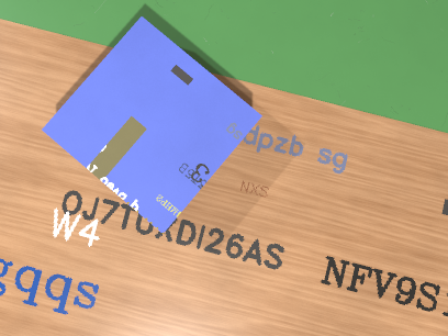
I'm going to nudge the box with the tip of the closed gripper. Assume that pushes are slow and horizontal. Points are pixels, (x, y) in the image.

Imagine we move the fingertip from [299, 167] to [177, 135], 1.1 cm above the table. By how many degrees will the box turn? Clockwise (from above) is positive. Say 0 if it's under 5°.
0
